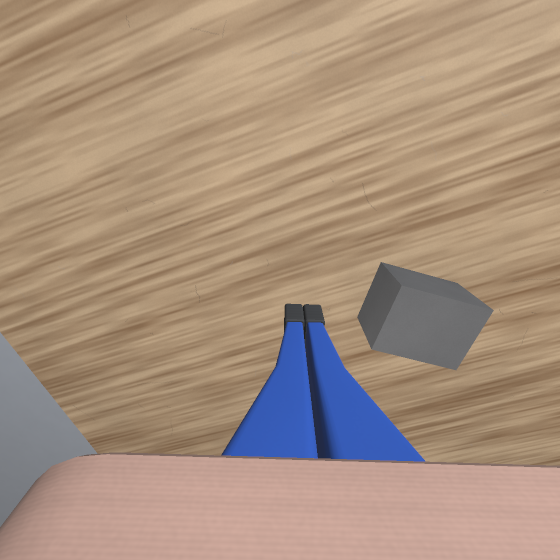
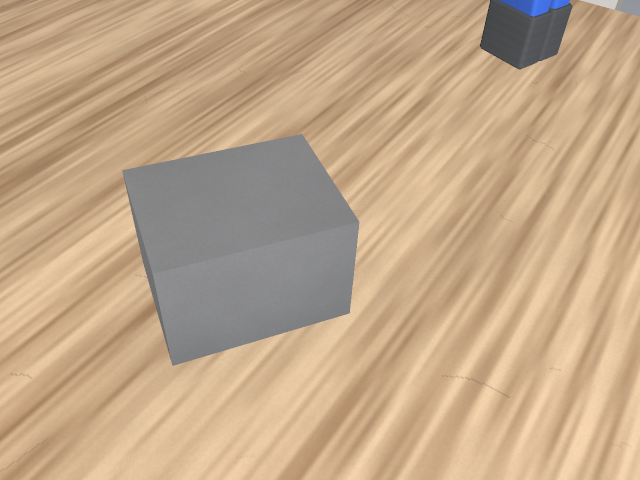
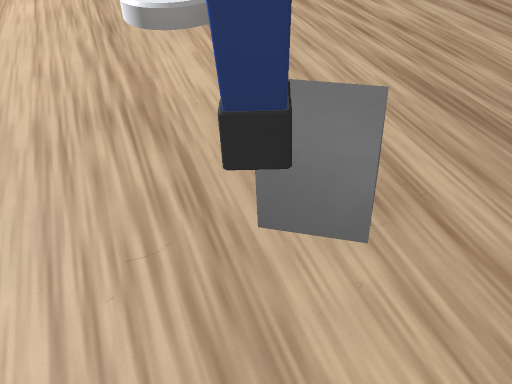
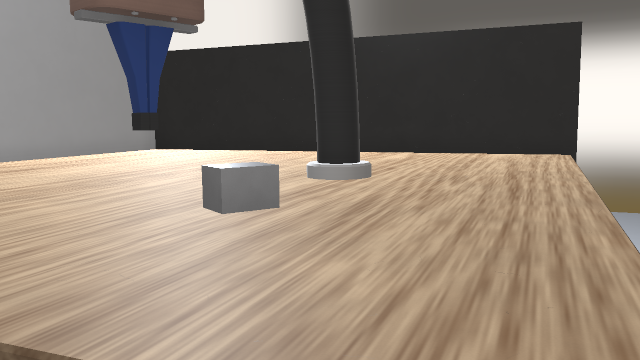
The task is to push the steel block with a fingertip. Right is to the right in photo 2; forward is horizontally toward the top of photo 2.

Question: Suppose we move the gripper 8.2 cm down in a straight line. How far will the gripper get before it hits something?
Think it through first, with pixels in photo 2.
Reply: Path of the gripper's tip: (518, 51) to (462, 255)
Height above the table: 7.2 cm to -0.9 cm
After 7.3 cm, a finger hits the table at (479, 248).
Answer: About 7.3 cm
